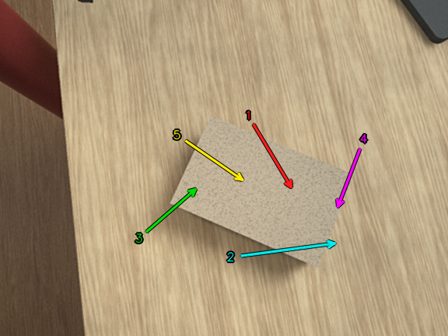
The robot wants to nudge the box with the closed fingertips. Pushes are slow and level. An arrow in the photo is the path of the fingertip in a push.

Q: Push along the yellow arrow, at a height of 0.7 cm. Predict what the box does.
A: It slides along with almost no turn.
